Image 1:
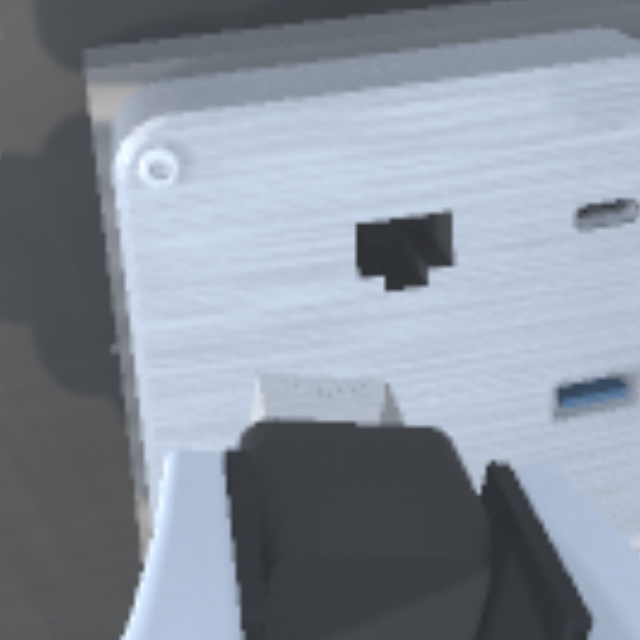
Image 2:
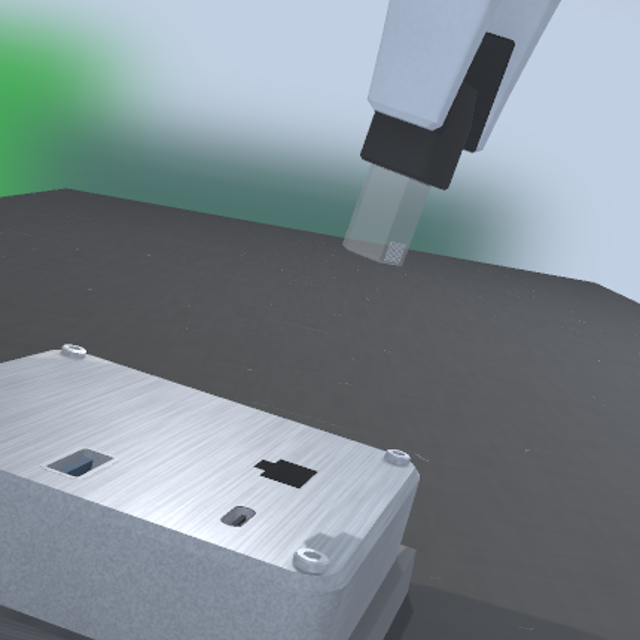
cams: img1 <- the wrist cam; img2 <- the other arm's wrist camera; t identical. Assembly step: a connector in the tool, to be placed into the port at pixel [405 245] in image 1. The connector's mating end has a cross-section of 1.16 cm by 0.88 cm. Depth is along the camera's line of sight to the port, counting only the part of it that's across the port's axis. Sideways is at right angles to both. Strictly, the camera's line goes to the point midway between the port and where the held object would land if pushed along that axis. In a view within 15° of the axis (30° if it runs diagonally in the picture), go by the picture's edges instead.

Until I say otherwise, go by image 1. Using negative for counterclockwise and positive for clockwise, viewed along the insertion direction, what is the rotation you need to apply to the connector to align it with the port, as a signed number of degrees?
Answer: -11°
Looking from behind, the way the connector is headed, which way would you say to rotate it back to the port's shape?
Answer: Counterclockwise.
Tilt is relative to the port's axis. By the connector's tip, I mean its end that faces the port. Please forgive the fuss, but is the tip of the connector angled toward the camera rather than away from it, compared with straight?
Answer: No
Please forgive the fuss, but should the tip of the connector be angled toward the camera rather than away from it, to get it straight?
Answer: Yes
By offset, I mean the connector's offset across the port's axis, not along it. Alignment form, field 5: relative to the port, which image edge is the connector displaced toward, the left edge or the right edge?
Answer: Left edge
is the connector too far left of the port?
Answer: yes
